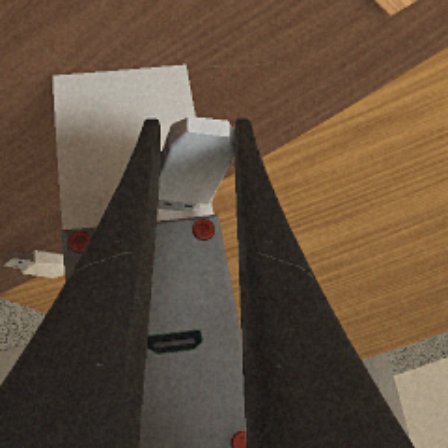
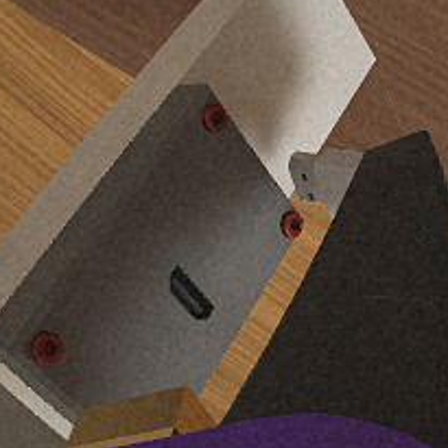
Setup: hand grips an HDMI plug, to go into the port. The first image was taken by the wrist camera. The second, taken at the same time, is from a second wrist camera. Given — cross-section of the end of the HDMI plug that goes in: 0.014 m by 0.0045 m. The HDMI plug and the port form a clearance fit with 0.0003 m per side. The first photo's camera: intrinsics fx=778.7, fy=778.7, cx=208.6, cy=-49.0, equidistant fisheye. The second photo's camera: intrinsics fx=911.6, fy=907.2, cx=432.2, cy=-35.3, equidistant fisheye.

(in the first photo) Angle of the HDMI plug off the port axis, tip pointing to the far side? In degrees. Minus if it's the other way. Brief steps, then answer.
Tip at (175, 204)
30 mm back along its center line: (196, 155)
If it were straight, that would be at (179, 155)
The difference has a component of 2.5 px to the far side
At about 3.28 px/mm, that's 2.5 / 3.28 = 0.8 mm
Its rear end leans asin(0.8 / 30) = 2° that way, so its tip points to the near side
Final answer: -2
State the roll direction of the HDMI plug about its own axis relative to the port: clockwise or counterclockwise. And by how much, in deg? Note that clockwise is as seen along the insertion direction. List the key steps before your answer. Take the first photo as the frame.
Across its tip, its midline runs from (152, 201) to (198, 206)
Matched to the port, that would run from (152, 205) to (198, 203)
So it's rolled about 9° clockwise
Final answer: 9 degrees clockwise
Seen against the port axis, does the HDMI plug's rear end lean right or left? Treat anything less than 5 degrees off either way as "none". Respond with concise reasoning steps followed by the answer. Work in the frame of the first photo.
Tip at (175, 204)
30 mm back along its center line: (196, 155)
If it were straight, that would be at (179, 155)
The difference has a component of 17.1 px right
At about 3.8 px/mm, that's 17.1 / 3.8 = 4.5 mm
Its rear end leans asin(4.5 / 30) = 9° that way, so its tip points left
Final answer: Right
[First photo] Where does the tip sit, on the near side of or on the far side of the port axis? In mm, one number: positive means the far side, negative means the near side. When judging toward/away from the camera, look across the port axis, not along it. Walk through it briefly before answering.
The first photo: tip at (175, 204), port at (174, 342)
The second photo: tip at (298, 179), port at (190, 296)
Let g be the gap along the axis, d the offset away from the first photo's camera, and s the offset to the right in the first photo
s ≈ -3.2 mm
In the first photo it looks 41.0 mm out along the axis: 0.26 g + 0.96 d + 0.03 s = 41.0
In the second photo it looks 21.0 mm out along the axis: 0.68 g + 0.51 d + 0.53 s = 21.0
Solving: g = 1.6 mm, d = 42.4 mm
Final answer: 42.4
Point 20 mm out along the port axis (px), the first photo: (176, 322)
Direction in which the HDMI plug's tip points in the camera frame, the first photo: [-0.22, 0.69, 0.69]
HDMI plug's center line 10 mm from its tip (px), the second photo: (332, 184)
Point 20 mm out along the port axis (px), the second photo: (256, 307)
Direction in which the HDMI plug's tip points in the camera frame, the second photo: [-0.89, -0.01, 0.46]
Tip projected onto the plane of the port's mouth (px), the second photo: (291, 178)
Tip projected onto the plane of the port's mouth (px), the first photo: (175, 207)
